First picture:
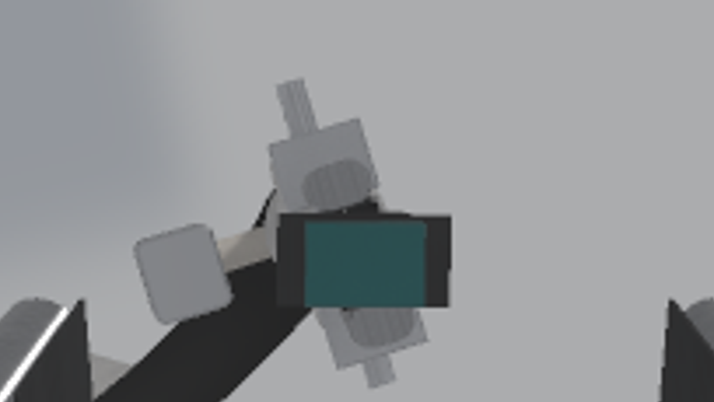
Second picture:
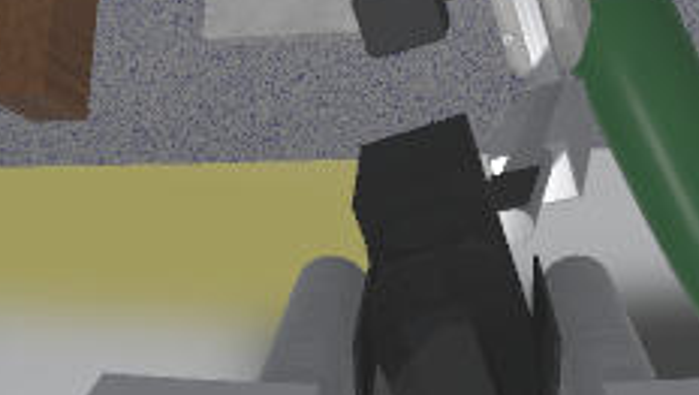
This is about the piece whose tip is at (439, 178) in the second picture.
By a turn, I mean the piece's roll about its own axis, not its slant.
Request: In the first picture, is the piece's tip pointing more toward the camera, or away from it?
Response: toward

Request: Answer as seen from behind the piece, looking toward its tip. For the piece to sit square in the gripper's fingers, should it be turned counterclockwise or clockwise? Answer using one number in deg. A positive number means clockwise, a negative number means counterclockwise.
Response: +18

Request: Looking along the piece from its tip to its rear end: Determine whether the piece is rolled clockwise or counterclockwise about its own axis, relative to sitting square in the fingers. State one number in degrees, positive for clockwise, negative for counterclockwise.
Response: +18

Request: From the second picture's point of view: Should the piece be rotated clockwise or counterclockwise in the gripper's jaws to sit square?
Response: clockwise
